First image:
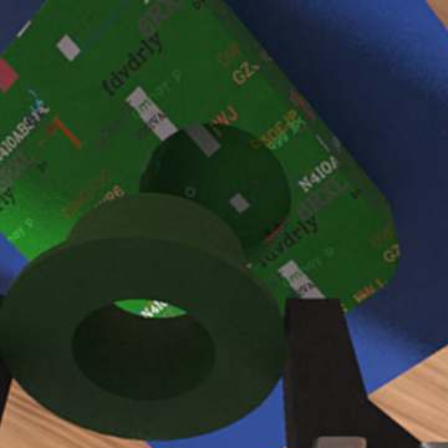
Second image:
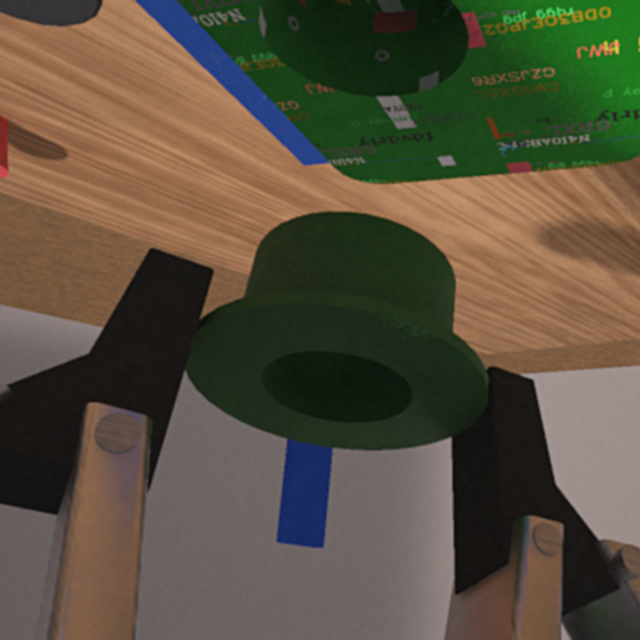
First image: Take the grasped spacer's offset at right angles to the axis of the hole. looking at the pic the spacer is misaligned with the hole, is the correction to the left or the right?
to the right
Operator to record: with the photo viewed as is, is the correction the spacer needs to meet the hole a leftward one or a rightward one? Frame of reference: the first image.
Rightward
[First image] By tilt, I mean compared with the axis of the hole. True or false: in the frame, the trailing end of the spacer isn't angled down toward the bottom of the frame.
False
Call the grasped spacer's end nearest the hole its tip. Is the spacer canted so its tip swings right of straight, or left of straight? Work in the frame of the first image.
Left
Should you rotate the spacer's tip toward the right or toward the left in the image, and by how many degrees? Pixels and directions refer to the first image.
Toward the right, 9°
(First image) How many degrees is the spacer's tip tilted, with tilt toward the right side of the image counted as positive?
-9°
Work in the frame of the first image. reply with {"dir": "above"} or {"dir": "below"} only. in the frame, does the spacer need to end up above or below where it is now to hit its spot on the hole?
{"dir": "above"}
